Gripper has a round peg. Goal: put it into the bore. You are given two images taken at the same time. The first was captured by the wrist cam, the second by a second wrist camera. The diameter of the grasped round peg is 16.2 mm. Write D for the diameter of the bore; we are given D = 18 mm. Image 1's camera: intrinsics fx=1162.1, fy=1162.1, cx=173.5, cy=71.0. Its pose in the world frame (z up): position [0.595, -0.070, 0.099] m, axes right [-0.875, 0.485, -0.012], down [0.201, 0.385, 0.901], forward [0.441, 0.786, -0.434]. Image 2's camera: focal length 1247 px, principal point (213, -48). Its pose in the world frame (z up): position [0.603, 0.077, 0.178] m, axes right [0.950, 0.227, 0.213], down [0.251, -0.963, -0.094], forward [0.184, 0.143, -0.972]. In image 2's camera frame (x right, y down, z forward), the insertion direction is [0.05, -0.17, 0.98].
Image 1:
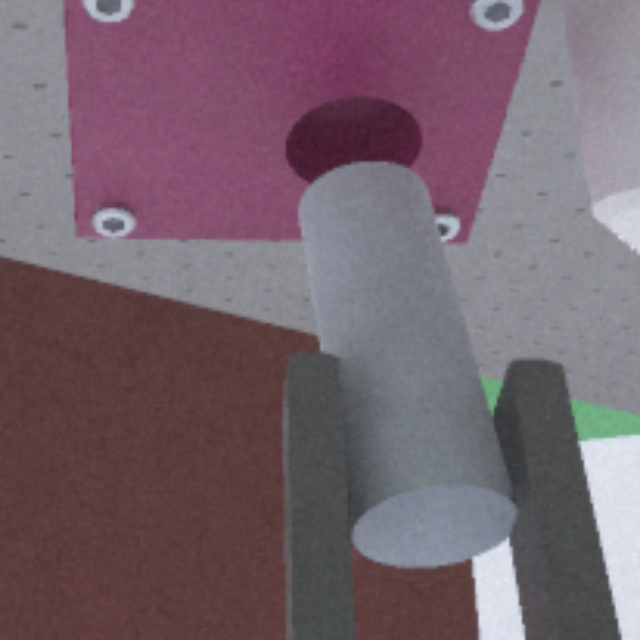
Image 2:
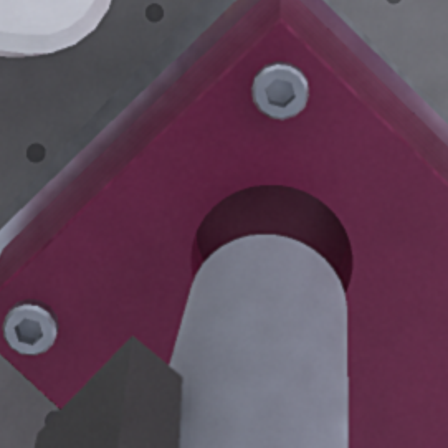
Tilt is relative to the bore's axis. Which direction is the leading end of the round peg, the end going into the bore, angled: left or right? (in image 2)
right
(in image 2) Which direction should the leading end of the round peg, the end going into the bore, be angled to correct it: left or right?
left
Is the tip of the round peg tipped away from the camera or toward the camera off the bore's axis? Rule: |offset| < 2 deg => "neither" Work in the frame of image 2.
neither
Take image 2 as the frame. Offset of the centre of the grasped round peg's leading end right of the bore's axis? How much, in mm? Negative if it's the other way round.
0
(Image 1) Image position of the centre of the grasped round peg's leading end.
(363, 206)
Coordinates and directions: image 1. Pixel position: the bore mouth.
(353, 146)
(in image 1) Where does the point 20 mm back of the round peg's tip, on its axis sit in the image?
(393, 341)
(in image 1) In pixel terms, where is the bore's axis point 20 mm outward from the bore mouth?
(371, 268)
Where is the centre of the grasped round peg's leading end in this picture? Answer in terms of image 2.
(267, 309)
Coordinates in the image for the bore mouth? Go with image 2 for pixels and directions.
(271, 261)
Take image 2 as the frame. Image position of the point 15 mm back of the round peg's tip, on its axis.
(257, 382)
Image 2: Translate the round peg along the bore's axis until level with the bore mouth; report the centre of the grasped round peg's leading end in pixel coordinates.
(268, 265)
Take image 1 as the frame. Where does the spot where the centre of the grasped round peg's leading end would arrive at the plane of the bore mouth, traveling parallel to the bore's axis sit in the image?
(353, 143)
